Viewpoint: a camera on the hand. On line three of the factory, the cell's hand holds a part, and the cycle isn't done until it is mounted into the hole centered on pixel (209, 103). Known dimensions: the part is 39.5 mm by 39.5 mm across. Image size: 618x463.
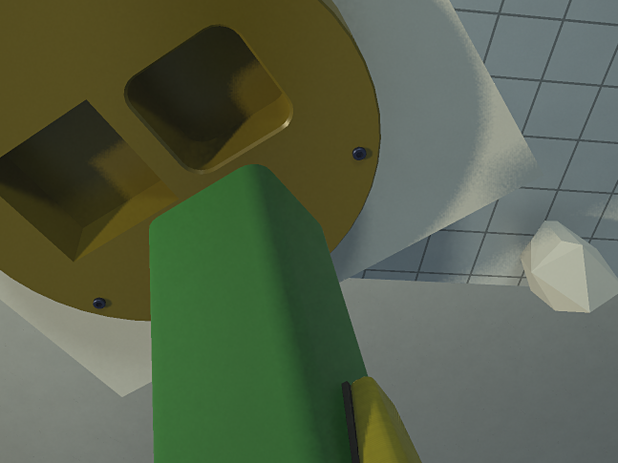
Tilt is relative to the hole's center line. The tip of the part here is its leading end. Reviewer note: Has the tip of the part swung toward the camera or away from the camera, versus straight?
The tip has swung 8° toward the camera.
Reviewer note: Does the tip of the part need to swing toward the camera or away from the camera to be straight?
The tip needs to swing 8° away from the camera.
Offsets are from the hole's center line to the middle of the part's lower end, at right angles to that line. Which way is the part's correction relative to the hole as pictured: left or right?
Left
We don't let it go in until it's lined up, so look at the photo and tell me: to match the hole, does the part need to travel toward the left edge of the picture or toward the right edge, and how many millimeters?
Toward the left edge, 8 mm
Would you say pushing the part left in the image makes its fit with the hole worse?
No
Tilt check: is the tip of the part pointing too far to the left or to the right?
left
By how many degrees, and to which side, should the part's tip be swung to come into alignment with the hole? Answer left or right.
5 degrees, right
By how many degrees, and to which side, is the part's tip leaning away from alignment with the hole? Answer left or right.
5 degrees, left
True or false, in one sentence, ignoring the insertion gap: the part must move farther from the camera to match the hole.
False, it must not move farther from the camera.
